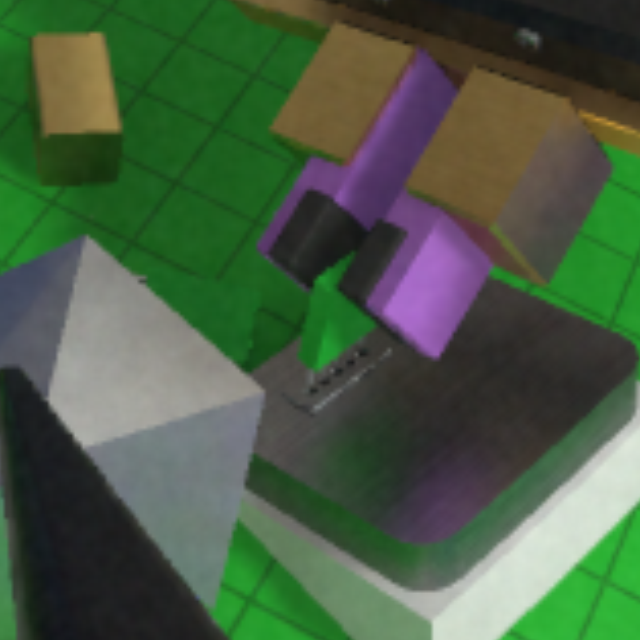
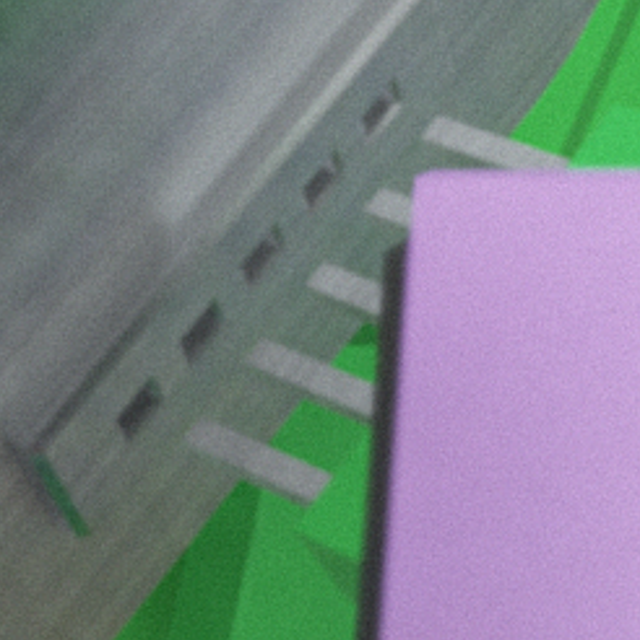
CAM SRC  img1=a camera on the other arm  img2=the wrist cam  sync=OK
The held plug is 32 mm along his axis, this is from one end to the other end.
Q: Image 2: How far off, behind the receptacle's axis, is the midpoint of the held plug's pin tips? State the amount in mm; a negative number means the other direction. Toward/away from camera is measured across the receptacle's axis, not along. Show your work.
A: Image 2: tip at (320,282), receptacle at (263,257)
Image 1: tip at (335,363), receptacle at (337,371)
Let g be the gap along the axis, d the offset away from image 2's camera, and s the offset downward in image 2
s ≈ -0.3 mm
In image 2 it looks 2.1 mm out along the axis: 0.92 g + 0.4 d = 2.1
In image 1 it looks -0.2 mm across the axis (right is positive): -0.85 d + 0.52 s = -0.2
Solving: g = 2.3 mm, d = 0.1 mm
=> 0.1
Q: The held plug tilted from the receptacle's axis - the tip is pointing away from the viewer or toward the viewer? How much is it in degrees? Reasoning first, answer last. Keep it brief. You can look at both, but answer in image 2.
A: If it were straight, the held plug would be seen about 68° from end-on
It's seen about 48° from end-on
Its tail end leans 68 - 48 = 20° toward the viewer, so its tip points away from the viewer
=> 20 degrees away
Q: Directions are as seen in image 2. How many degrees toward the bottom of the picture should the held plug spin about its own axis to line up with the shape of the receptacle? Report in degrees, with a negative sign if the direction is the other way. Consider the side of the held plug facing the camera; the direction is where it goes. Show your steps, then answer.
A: Across its tip, its midline runs from (189,449) to (443,125)
Matched to the receptacle, that would run from (191,451) to (442,123)
So it's rolled about 1° toward the top of the picture
=> 1
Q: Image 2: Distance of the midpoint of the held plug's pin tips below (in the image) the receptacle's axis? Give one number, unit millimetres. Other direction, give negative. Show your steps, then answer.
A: Tip at (320,282), receptacle at (263,257)
Gap along the axis ≈ 2.3 mm
Pushed straight in, it lands at (269,250)
Its miss has a component of 8.5 px toward the top of the picture
Scale that way ≈ 28.42 px/mm
Offset = 8.5 / 28.42 = 0.3 mm
=> -0.3
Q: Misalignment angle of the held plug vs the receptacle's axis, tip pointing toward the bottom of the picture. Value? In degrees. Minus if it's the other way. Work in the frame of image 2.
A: 7
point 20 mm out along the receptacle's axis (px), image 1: (326,287)
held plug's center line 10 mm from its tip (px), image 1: (342,332)
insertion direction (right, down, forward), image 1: [0.25, 0.81, 0.53]
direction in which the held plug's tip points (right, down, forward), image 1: [0.06, 0.63, 0.78]
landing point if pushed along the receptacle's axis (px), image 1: (336,372)
